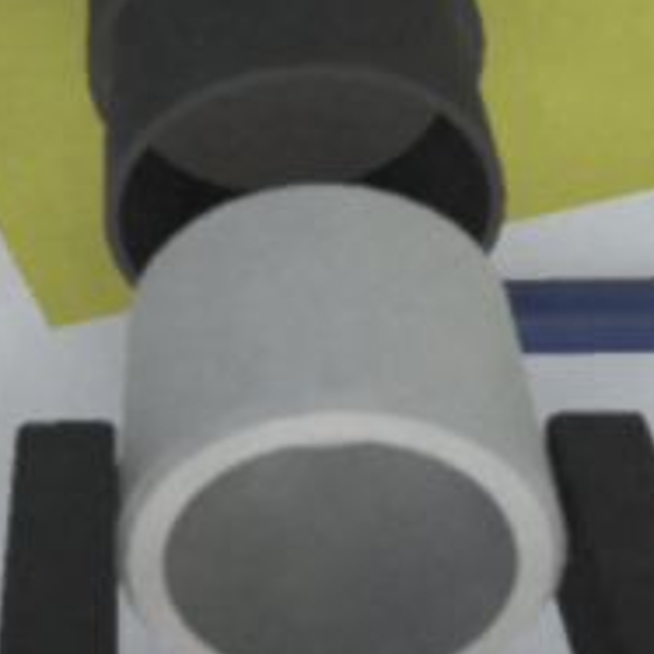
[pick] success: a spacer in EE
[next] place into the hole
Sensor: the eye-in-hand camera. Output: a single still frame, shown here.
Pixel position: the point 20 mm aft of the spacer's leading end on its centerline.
[337, 541]
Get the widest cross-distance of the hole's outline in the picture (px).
374 px
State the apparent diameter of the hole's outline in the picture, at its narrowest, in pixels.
261 px
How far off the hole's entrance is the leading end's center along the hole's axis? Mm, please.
13.3 mm
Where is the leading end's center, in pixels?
[318, 337]
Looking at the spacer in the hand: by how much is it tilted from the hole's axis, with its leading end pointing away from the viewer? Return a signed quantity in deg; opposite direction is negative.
7
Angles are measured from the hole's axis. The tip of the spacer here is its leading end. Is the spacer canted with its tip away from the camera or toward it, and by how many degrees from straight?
Tip away from the camera, 7°
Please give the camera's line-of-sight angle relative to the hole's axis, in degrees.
48 degrees
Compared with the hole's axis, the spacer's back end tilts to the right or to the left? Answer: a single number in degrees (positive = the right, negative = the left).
-1
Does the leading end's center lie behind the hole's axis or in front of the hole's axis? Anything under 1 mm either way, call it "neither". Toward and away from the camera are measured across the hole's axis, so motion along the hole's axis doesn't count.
neither
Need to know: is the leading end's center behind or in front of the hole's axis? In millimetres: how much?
Behind, 0.1 mm
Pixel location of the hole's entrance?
[304, 217]
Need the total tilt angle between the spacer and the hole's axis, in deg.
7 degrees
